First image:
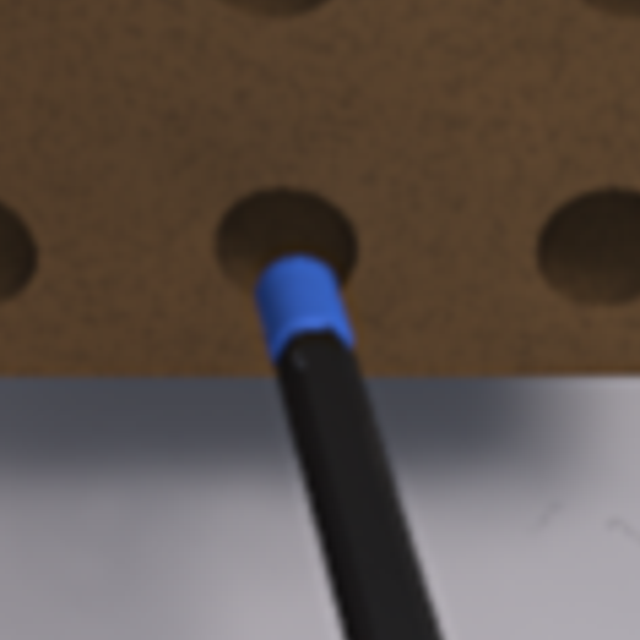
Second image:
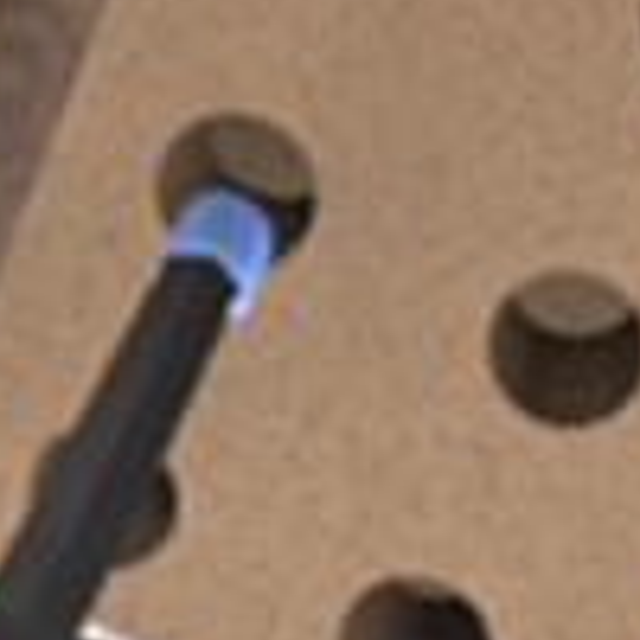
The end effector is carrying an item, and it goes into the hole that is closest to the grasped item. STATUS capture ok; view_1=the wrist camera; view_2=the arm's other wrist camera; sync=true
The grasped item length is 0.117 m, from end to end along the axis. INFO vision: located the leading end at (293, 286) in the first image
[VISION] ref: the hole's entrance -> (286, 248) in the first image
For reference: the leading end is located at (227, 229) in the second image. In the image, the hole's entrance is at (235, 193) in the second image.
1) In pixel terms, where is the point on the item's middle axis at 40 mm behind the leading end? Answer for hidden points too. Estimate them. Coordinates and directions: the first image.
(371, 559)

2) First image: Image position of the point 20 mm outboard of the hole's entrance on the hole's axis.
(278, 374)

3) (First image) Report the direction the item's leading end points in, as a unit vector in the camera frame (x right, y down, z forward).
[-0.21, -0.72, 0.67]

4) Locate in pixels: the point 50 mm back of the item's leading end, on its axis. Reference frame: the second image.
(70, 540)

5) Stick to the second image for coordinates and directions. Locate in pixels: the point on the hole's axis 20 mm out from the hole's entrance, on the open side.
(196, 251)

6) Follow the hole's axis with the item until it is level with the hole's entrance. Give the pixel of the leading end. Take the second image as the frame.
(241, 208)

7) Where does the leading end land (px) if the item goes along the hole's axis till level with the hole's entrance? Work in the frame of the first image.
(296, 241)

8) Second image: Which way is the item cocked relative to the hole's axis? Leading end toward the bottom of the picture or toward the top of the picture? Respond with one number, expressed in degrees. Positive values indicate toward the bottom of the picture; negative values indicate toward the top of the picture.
-12

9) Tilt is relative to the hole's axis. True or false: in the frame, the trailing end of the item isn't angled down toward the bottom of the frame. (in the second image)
False

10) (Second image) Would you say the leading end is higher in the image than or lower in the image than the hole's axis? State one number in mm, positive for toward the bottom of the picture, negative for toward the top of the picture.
1.4

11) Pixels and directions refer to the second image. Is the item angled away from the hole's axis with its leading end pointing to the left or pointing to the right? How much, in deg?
right, 3°

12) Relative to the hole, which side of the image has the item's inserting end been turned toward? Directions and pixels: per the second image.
Right

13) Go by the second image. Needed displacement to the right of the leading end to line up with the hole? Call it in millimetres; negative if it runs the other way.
-0.6
